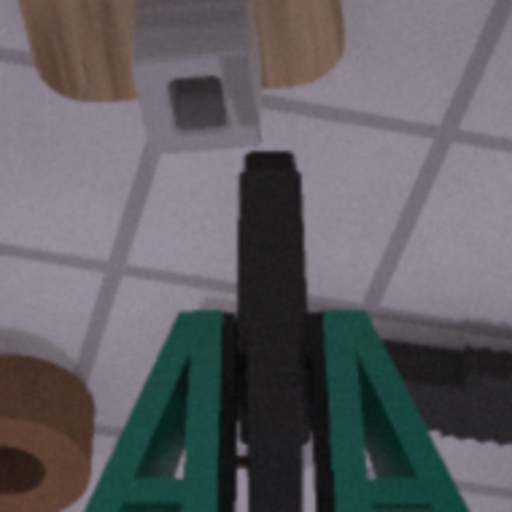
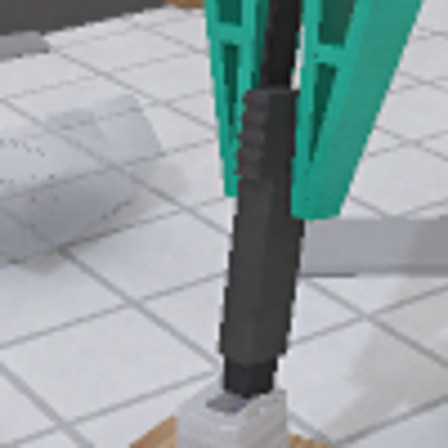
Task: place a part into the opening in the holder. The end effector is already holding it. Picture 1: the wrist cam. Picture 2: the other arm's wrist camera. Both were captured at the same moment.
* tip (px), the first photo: (270, 180)
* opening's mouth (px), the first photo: (197, 106)
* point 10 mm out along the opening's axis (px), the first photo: (196, 175)
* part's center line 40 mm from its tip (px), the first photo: (274, 438)
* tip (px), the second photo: (247, 390)
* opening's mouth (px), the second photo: (231, 398)
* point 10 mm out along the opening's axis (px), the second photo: (229, 345)
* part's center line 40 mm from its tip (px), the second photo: (280, 140)
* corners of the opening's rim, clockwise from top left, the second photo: (202, 404), (231, 383), (260, 393), (231, 414)
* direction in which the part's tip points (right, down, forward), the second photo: [-0.11, 0.95, 0.28]
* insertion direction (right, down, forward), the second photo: [0.06, 0.89, 0.46]
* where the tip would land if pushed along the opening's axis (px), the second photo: (248, 425)
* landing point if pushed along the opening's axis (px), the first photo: (268, 134)

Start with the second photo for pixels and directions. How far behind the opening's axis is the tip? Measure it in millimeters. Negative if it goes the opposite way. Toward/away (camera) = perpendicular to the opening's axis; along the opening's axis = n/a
-8.7

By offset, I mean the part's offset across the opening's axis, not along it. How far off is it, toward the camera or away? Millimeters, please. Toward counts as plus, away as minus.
+8.7 mm

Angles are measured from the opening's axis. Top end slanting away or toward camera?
away

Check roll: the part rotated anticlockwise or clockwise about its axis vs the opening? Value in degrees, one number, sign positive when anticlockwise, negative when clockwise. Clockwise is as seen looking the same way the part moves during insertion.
-5.5

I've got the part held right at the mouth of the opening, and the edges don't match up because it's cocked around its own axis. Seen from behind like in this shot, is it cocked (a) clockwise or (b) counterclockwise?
a

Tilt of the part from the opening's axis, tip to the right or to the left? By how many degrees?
left, 9.5°

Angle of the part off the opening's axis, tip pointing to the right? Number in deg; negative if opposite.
-9.5
